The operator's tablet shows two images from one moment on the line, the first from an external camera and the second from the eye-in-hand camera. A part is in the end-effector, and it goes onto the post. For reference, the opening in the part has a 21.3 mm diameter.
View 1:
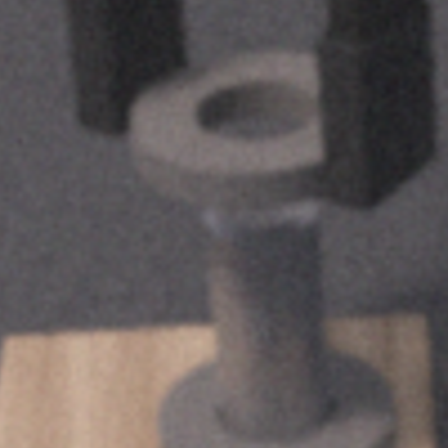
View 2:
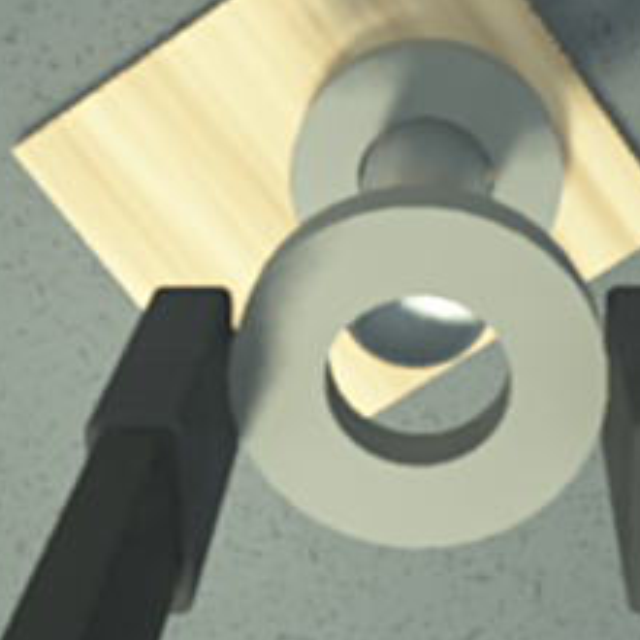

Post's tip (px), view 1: (260, 203)
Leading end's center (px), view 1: (259, 146)
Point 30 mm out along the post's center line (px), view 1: (248, 49)
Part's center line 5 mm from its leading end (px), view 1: (257, 121)
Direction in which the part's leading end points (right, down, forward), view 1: [0.04, 0.91, 0.42]
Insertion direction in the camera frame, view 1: [0.04, 0.91, 0.42]
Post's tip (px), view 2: (415, 305)
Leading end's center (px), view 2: (420, 353)
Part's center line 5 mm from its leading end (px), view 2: (418, 374)
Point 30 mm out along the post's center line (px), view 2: (403, 433)
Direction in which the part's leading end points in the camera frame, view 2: [0.00, -0.27, 0.96]
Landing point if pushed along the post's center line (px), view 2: (423, 308)
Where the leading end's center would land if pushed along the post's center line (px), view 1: (264, 206)
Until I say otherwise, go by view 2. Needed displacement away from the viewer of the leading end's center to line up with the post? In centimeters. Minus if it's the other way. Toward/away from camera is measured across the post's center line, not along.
-0.03
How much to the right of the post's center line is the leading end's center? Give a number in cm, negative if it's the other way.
0.11
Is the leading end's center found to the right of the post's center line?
Yes
